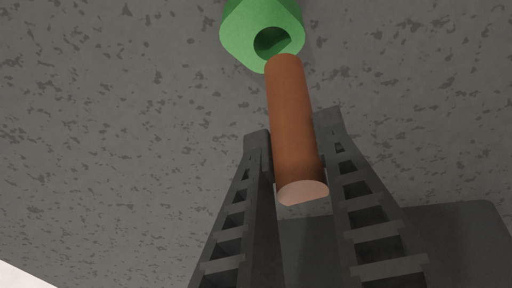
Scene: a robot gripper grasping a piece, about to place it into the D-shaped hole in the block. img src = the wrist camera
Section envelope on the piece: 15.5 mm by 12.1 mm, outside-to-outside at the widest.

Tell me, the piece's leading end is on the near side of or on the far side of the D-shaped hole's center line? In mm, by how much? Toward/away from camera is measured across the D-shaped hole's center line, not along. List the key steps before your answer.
Leading end at (283, 69), D-shaped hole at (272, 44)
Gap along the axis ≈ 12.2 mm
Pushed straight in, it lands at (282, 53)
Its miss has a component of 9.2 px to the far side
Scale that way ≈ 2.17 px/mm
Offset = 9.2 / 2.17 = 4.2 mm
=> Far side, 4.2 mm
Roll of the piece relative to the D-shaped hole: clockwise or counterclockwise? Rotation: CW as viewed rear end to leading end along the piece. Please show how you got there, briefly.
Across its leading end, its midline runs from (265, 75) to (301, 62)
Matched to the D-shaped hole, that would run from (269, 80) to (298, 57)
So it's rolled about 22° clockwise
=> Clockwise
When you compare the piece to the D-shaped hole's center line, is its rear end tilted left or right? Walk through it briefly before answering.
Leading end at (283, 69)
50 mm back along its center line: (299, 173)
If it were straight, that would be at (289, 161)
The difference has a component of 10.0 px right
At about 3.33 px/mm, that's 10.0 / 3.33 = 3.0 mm
Its rear end leans asin(3.0 / 50) = 3° that way, so its leading end points left
=> Right
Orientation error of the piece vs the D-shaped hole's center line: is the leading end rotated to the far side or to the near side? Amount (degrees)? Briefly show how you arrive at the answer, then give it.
If it were straight, the piece would be seen about 33° from end-on
It's seen about 40° from end-on
Its rear end leans 40 - 33 = 7° to the far side, so its leading end points to the near side
=> Near side, 7°
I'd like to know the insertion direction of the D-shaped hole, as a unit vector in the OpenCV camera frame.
[0.03, -0.70, 0.71]
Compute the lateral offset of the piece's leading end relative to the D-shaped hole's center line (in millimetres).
5.7 mm
